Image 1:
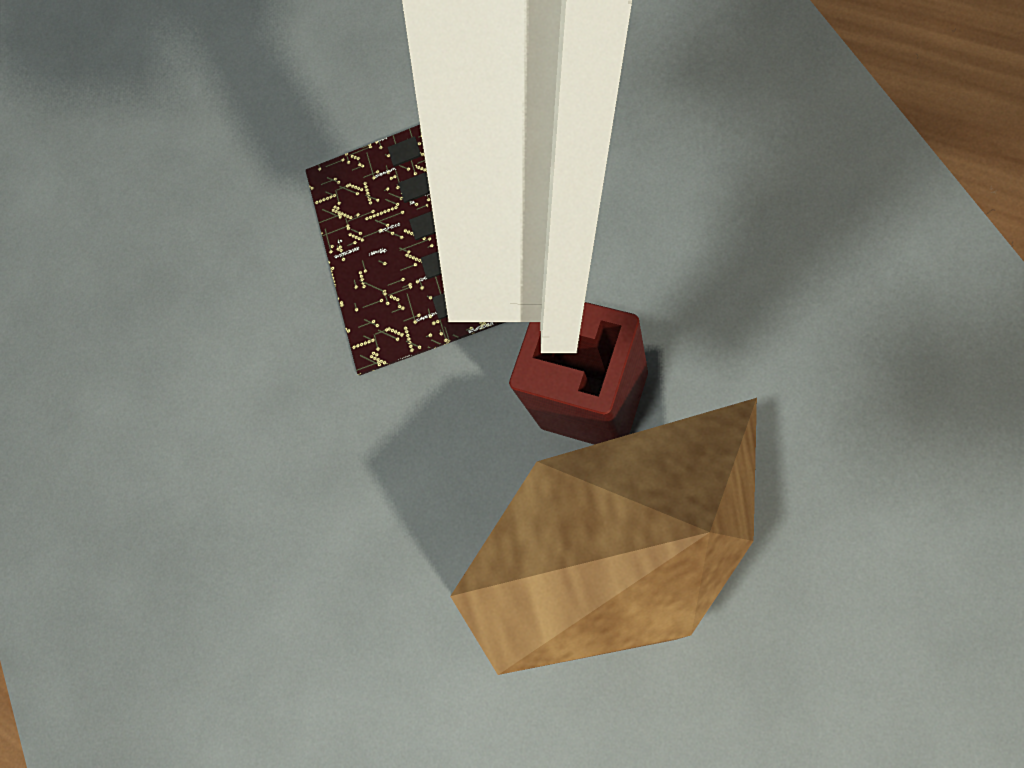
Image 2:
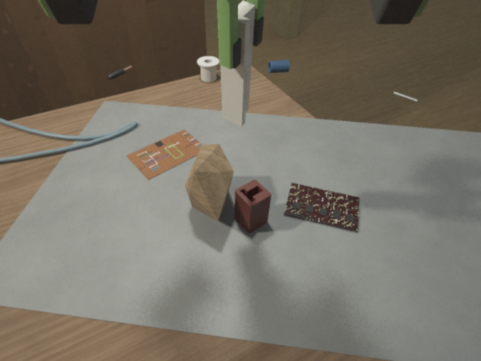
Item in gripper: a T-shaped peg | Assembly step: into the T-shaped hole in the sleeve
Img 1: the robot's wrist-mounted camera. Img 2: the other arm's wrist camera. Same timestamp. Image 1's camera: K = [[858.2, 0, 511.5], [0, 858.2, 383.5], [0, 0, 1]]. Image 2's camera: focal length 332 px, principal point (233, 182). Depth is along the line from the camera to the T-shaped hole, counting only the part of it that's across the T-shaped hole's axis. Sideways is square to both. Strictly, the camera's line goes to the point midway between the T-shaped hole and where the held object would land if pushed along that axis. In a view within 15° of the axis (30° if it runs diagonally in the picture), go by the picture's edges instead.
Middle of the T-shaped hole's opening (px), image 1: (573, 351)
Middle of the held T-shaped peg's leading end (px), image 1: (512, 296)
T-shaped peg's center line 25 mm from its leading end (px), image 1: (512, 191)
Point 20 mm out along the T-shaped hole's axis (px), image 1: (561, 321)
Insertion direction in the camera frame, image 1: [0.20, 0.28, 0.94]
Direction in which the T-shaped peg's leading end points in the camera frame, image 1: [0.00, 0.40, 0.92]
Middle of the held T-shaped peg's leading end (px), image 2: (238, 114)
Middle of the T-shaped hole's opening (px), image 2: (253, 192)
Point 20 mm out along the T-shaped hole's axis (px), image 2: (254, 176)
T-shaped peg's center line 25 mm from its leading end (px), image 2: (238, 90)
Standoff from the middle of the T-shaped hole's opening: 79.7 mm
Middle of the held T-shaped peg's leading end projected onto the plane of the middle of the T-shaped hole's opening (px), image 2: (236, 184)
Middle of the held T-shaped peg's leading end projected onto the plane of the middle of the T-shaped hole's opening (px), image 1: (580, 425)

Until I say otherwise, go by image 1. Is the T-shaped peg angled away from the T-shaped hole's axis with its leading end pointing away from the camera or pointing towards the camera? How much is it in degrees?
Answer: 2.3° towards

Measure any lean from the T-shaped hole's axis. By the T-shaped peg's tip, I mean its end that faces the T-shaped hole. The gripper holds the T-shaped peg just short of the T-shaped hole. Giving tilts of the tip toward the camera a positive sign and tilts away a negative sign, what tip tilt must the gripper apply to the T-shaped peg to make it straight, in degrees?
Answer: -2.3°

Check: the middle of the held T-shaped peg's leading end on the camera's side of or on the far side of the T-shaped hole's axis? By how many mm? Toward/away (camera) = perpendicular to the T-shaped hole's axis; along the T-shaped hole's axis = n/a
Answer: 17.4 mm to the camera's side

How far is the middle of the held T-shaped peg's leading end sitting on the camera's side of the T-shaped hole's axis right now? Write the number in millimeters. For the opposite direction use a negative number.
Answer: 17.4

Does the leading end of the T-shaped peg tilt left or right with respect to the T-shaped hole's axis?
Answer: Left

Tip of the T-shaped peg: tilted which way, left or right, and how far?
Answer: 13.3° to the left

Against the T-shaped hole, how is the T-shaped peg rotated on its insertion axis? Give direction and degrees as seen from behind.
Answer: Anticlockwise 19.6°

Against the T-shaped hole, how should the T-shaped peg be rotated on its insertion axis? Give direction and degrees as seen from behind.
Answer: Clockwise 19.6°

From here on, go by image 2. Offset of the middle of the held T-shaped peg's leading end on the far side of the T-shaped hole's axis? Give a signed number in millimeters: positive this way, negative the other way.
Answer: 8.2

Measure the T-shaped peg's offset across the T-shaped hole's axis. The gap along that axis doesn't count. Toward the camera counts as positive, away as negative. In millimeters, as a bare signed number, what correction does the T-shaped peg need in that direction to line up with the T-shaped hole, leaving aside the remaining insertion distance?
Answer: 8.2
